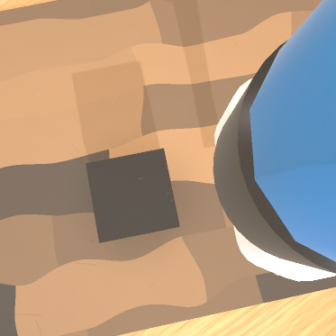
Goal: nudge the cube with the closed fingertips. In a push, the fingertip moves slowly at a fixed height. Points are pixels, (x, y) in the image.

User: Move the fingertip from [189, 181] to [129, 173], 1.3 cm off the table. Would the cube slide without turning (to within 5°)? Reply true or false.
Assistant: false

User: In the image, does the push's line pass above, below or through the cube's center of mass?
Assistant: Above it

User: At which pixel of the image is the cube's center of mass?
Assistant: [134, 197]

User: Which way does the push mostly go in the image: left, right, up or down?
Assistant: left
